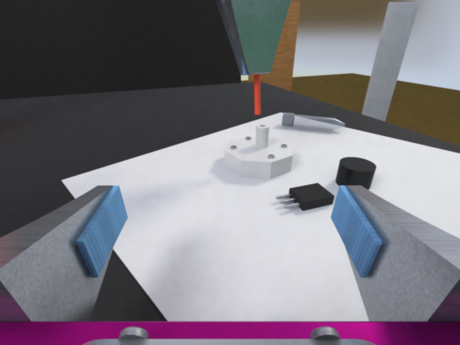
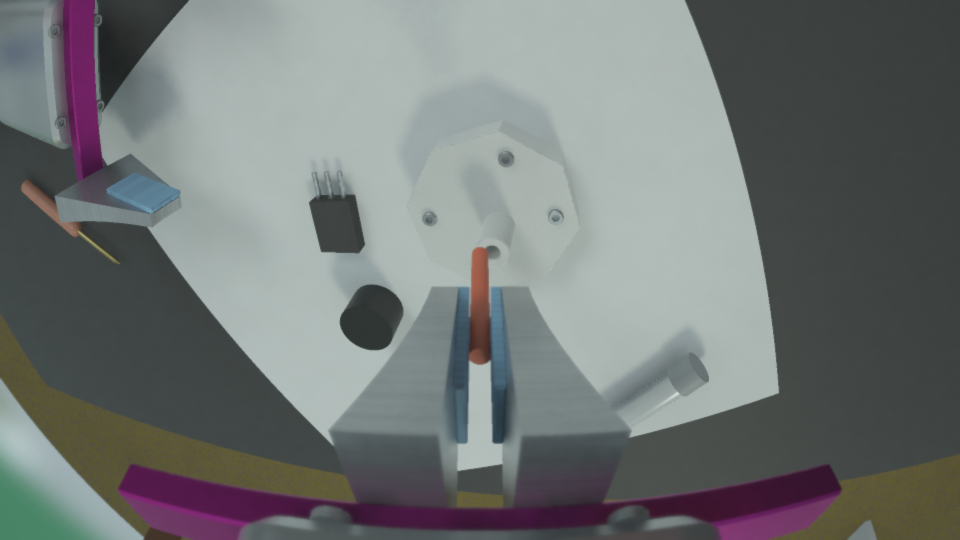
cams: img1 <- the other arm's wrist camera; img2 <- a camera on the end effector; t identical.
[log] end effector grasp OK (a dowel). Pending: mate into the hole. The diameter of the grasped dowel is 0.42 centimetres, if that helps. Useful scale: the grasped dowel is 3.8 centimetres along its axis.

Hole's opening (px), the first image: (262, 125)
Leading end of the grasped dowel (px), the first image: (257, 114)
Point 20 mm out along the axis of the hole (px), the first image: (264, 98)
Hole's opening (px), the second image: (492, 253)
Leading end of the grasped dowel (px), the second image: (480, 253)
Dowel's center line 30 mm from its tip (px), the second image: (480, 329)
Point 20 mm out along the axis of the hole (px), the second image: (480, 295)
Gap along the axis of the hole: 9.6 mm
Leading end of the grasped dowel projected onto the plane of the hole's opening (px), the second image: (485, 236)
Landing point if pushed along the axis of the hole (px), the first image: (257, 127)
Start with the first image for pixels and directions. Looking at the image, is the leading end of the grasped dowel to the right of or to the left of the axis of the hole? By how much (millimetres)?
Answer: Left, 4.1 mm
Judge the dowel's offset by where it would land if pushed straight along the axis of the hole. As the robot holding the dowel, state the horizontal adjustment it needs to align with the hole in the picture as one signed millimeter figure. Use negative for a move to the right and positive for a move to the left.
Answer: -4.1 mm
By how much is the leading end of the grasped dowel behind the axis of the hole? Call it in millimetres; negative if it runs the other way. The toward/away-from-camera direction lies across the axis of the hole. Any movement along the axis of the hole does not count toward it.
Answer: -3.7
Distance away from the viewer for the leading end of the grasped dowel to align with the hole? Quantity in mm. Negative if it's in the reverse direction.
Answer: 3.7
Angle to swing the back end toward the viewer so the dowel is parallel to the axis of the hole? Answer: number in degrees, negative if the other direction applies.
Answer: 8
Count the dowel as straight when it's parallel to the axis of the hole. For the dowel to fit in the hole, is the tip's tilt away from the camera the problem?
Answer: No
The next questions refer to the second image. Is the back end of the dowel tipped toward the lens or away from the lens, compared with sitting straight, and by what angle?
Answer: Toward the lens, 3°
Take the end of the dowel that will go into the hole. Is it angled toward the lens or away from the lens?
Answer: Away from the lens
